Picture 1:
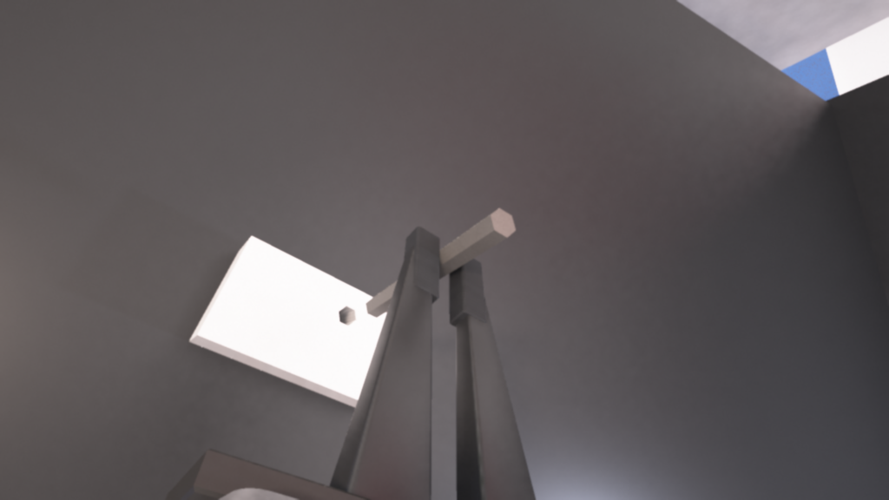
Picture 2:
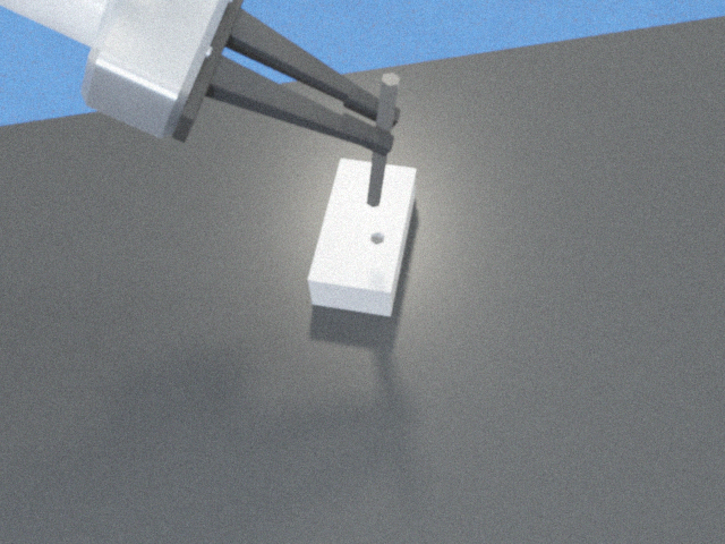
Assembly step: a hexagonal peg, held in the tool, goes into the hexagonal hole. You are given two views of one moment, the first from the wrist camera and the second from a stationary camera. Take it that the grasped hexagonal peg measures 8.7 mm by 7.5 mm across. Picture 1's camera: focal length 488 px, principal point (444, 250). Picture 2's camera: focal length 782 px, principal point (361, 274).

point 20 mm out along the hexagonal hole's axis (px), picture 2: (376, 217)

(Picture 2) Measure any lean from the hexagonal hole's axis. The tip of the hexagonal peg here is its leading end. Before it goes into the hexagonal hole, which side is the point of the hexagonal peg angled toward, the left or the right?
It's angled toward the left.

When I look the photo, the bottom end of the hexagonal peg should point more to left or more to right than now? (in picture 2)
right
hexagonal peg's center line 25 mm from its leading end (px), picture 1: (402, 289)

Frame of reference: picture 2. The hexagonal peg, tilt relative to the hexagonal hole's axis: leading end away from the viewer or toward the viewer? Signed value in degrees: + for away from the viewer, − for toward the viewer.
-2

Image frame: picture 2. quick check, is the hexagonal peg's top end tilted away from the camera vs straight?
yes
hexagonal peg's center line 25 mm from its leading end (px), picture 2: (377, 170)

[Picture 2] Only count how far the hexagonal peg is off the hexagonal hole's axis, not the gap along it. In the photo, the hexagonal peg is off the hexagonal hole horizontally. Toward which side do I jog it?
The right side

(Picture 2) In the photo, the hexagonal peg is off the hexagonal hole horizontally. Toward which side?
The left side
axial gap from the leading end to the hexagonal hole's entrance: 32.5 mm
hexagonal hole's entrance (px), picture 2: (377, 238)
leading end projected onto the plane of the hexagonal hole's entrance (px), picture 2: (374, 236)
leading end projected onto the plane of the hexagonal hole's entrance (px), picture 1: (344, 318)

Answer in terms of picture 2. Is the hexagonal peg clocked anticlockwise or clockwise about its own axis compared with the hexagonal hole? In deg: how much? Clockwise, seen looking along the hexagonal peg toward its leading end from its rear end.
0°
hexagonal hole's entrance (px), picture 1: (347, 315)
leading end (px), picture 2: (373, 201)

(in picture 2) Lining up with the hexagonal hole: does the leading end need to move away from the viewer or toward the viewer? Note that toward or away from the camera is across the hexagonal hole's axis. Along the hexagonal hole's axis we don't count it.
toward

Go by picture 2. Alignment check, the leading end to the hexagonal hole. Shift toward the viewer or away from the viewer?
toward
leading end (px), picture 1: (374, 307)

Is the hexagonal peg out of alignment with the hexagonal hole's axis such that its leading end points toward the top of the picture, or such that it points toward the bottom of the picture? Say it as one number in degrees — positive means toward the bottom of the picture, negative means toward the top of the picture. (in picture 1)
7

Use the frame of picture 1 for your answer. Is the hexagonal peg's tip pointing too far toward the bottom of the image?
Yes
